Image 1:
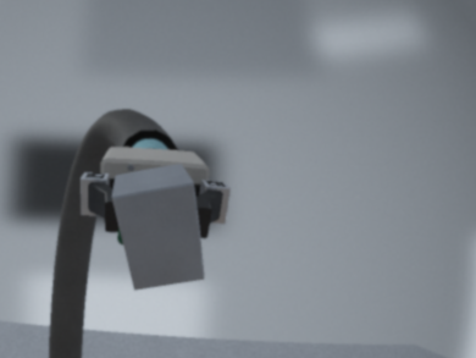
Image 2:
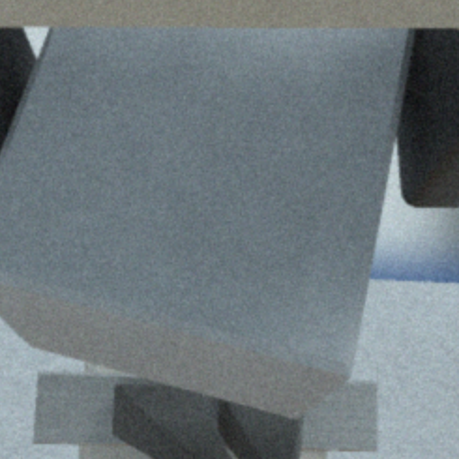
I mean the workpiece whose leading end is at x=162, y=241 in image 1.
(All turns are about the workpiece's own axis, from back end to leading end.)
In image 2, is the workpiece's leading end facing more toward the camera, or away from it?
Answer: Away

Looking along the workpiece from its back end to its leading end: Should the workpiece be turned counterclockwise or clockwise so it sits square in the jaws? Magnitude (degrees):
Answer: Counterclockwise, 14 deg

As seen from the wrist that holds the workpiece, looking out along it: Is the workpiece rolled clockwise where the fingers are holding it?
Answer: Yes

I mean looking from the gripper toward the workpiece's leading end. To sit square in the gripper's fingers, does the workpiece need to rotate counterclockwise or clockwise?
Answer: Counterclockwise
